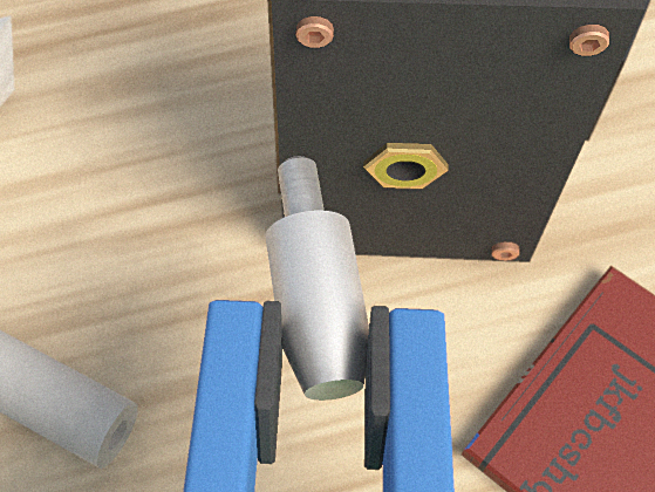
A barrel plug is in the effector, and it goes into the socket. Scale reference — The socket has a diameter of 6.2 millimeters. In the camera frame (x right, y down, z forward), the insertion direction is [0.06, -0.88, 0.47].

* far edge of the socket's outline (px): (404, 180)
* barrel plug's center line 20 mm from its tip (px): (317, 291)
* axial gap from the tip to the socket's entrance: 8.2 mm
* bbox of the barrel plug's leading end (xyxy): [282, 156, 309, 170]
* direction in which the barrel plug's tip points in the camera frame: [-0.13, -0.87, 0.48]
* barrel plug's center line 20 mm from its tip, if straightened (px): (288, 292)
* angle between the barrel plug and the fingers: 17°
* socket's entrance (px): (405, 170)
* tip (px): (296, 163)

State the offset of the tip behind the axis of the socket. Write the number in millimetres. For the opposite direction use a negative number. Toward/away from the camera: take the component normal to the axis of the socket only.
-15.0

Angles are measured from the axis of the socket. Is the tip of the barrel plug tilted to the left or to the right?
The tip is tilted to the left.
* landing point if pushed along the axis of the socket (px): (299, 115)
